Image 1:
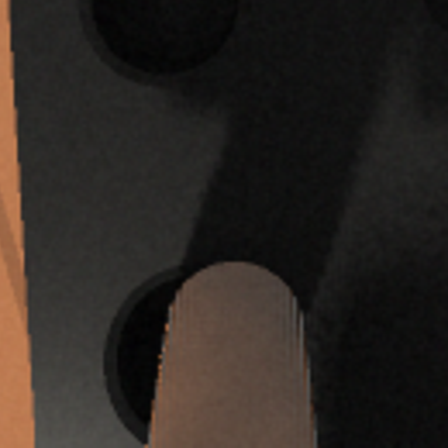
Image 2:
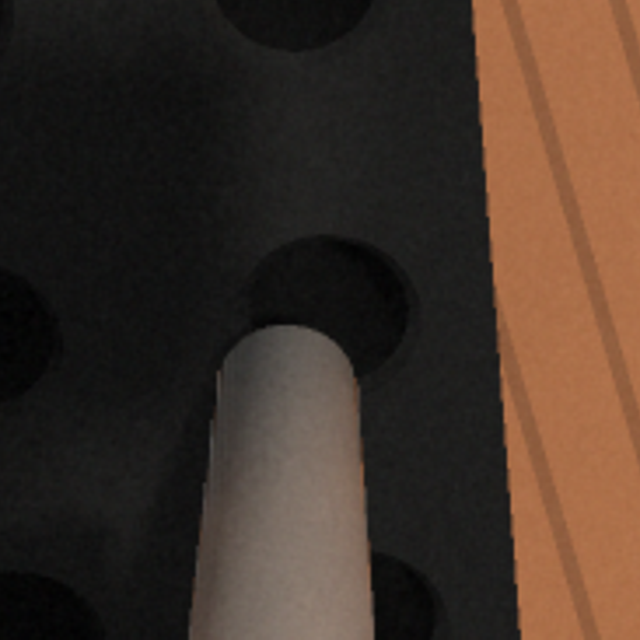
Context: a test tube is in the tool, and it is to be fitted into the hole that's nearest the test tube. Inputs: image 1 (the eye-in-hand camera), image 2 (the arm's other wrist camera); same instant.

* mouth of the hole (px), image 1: [194, 361]
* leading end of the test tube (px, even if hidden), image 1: [235, 330]
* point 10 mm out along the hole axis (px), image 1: [193, 390]
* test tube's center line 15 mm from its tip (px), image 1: [233, 395]
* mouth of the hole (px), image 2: [328, 319]
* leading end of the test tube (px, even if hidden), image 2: [286, 386]
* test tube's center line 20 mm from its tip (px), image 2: [284, 523]
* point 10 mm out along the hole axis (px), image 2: [327, 387]
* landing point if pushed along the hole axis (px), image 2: [288, 354]
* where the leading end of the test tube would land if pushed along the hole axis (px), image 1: [234, 319]
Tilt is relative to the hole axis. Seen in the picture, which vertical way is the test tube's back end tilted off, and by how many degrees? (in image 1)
Down, 6.4°
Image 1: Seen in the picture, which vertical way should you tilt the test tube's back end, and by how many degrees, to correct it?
Up, 6.4°
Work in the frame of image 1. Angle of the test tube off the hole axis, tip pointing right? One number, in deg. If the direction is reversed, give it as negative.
+1.1
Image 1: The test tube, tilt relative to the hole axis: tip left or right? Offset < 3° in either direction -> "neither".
neither
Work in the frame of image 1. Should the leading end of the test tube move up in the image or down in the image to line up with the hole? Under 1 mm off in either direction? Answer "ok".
down
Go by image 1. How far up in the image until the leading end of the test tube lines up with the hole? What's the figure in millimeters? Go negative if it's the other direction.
-3.5
